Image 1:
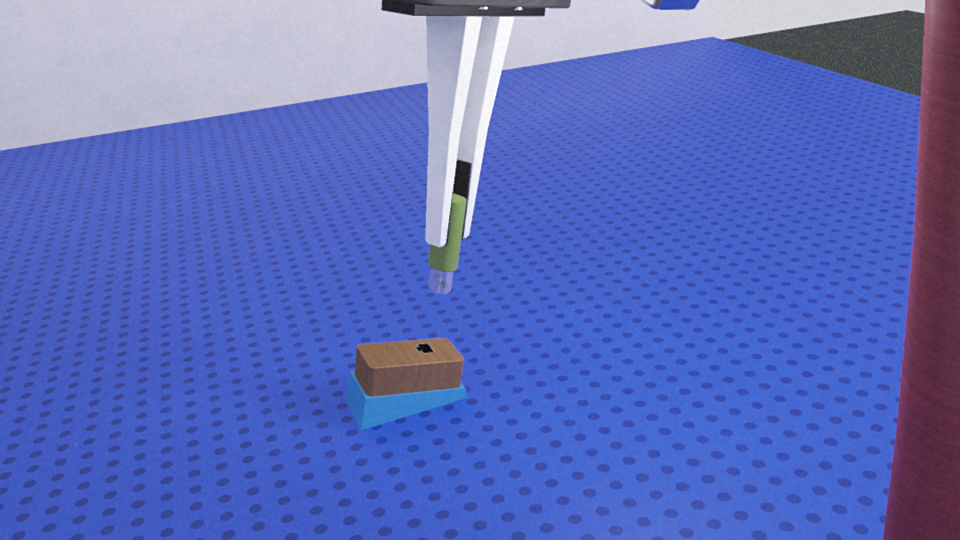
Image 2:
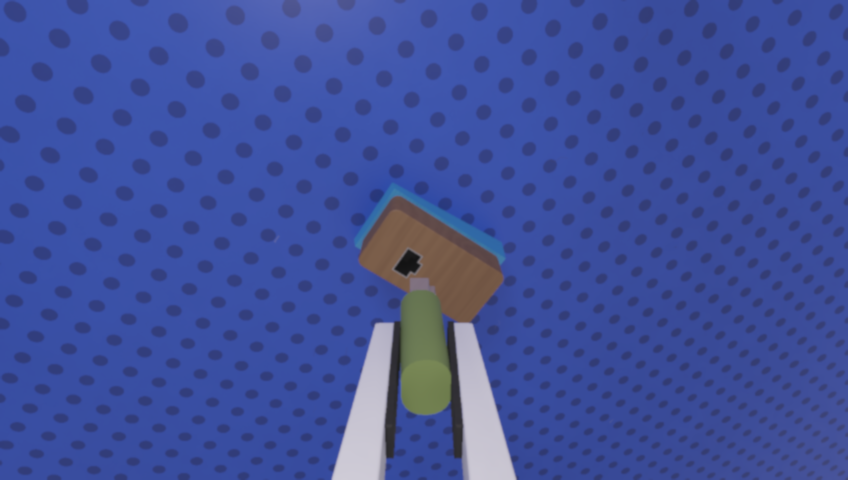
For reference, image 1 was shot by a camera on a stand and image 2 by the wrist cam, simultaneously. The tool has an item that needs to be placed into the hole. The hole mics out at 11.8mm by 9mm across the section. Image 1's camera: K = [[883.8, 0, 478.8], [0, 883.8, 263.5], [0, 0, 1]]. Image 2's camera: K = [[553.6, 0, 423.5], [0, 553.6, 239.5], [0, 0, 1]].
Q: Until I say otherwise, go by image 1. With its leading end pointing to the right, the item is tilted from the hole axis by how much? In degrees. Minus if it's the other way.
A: -1
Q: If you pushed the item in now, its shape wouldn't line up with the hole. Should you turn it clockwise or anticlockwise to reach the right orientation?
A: Turn it clockwise.
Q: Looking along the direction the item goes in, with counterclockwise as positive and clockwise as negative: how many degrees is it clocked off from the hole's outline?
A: 34°
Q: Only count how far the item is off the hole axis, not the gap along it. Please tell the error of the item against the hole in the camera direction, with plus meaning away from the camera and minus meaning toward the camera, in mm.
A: -9.0 mm
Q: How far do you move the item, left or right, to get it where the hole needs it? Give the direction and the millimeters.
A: 4.3 mm left
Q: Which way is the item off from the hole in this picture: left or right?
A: right
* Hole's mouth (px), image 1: [425, 348]
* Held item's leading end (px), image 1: [439, 289]
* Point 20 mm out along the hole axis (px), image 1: [428, 318]
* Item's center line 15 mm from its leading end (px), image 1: [442, 266]
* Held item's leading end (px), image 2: [419, 292]
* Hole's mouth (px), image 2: [407, 263]
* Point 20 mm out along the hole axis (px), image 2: [406, 284]
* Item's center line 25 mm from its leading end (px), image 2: [421, 327]
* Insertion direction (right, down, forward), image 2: [-0.01, -0.39, 0.92]
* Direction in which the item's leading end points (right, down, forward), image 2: [-0.04, -0.35, 0.94]
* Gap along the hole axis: 42.4 mm
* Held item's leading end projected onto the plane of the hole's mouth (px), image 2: [419, 244]
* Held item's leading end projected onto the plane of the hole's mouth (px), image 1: [432, 355]
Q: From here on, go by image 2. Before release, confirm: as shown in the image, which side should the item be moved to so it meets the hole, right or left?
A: Left
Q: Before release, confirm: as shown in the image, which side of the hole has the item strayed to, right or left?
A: Right
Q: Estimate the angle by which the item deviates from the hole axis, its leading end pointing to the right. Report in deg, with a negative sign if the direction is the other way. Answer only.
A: -2
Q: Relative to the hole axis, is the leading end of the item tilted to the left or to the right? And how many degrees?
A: 2° left
